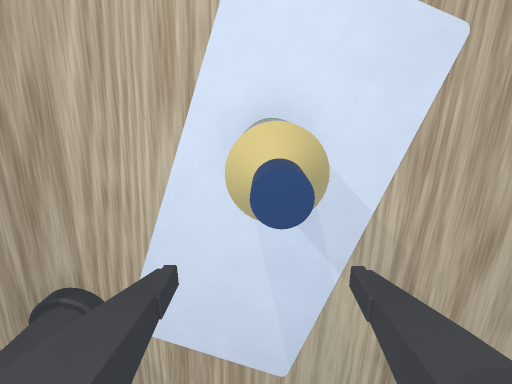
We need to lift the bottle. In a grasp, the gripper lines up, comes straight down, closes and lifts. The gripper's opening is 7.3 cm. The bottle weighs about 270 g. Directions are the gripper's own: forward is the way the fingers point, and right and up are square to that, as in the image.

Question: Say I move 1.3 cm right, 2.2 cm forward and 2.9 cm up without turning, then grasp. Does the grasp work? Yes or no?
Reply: Yes

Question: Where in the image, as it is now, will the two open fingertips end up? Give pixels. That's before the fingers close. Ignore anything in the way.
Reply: (214, 194) and (370, 194)

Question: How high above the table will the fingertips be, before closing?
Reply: 14.4 cm

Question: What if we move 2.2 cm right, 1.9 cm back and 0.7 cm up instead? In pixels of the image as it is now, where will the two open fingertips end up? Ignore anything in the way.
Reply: (223, 289) and (433, 291)

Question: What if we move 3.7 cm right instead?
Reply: (263, 275) and (438, 276)

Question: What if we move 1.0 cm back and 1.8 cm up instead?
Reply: (167, 247) and (363, 248)

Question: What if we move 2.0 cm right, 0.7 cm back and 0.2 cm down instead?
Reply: (221, 289) and (403, 291)

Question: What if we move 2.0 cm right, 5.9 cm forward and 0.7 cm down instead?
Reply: (236, 231) and (351, 232)
